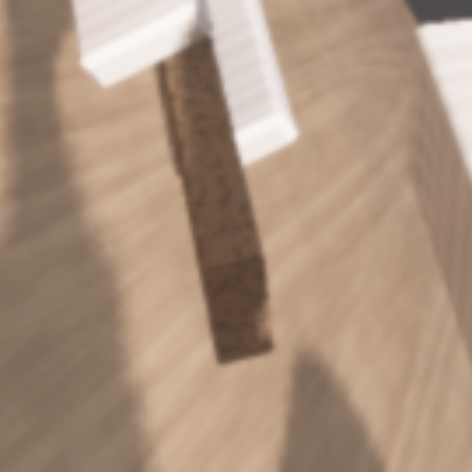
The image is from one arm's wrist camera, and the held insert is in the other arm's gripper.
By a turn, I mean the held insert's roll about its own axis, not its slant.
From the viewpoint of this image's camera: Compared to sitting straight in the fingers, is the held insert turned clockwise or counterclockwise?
clockwise
